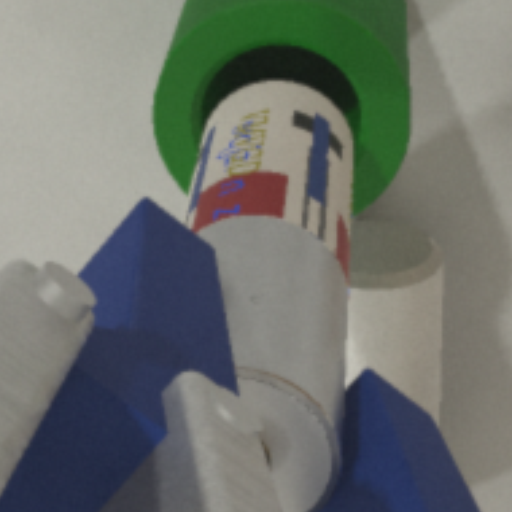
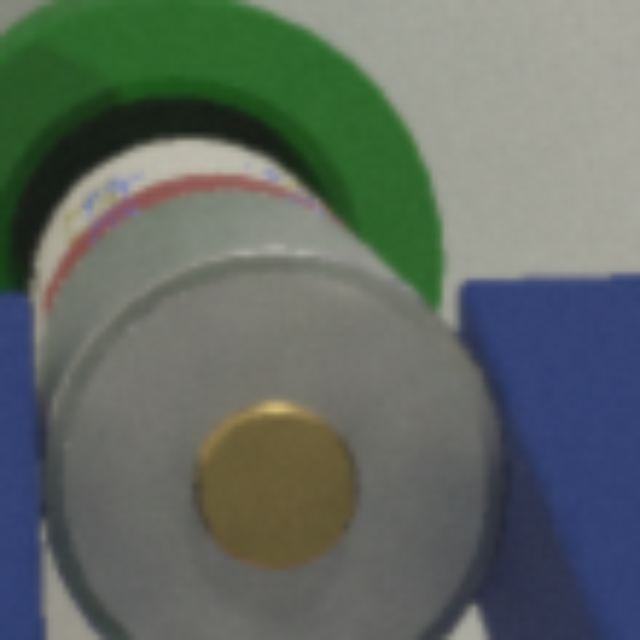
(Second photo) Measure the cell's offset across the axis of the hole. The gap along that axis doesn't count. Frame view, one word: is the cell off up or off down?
down
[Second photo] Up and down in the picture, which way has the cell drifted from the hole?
Down
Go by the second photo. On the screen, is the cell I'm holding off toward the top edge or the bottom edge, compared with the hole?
bottom
